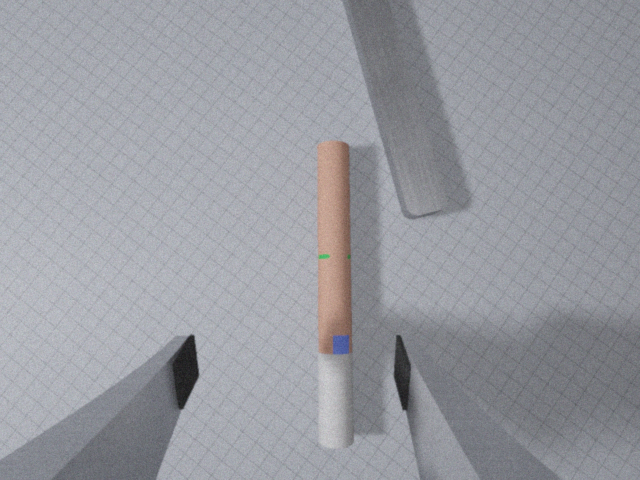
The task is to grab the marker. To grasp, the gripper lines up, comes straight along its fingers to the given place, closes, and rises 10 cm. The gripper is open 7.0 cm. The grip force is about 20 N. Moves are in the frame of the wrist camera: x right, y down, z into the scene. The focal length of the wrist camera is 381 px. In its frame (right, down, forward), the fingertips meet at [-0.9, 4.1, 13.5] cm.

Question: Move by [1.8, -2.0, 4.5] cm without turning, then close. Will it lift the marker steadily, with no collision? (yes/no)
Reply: yes

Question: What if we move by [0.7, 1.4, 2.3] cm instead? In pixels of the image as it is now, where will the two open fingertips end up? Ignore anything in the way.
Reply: [231, 372] and [400, 373]

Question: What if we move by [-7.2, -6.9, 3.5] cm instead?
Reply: [61, 178] and [217, 178]

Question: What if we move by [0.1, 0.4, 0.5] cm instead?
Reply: [206, 362] and [395, 363]

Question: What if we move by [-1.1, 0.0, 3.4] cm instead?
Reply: [197, 332] and [355, 332]

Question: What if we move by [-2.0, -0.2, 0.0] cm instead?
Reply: [140, 349] and [337, 350]

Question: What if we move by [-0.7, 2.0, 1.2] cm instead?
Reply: [189, 396] and [370, 397]

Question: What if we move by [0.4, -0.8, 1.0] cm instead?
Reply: [214, 325] and [399, 325]
